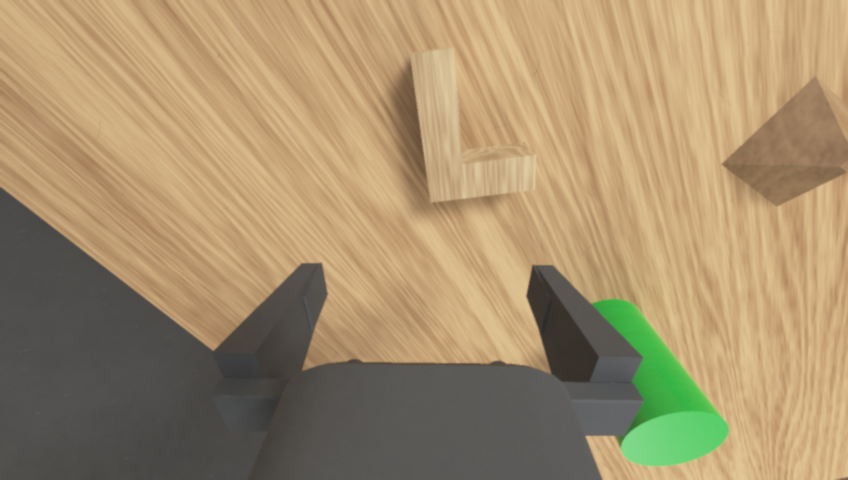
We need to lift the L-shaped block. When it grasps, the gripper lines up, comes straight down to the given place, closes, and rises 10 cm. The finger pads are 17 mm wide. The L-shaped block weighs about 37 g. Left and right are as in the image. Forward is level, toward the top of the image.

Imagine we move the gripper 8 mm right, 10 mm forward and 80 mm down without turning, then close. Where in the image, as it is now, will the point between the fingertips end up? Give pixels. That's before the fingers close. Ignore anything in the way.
(441, 185)

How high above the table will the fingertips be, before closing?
15 mm

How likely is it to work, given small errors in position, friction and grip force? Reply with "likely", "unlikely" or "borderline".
unlikely

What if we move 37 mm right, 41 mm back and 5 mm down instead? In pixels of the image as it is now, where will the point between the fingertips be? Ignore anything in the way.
(502, 341)

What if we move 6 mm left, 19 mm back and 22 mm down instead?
(414, 283)

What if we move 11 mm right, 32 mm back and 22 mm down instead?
(447, 302)

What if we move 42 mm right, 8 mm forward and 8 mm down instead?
(524, 254)
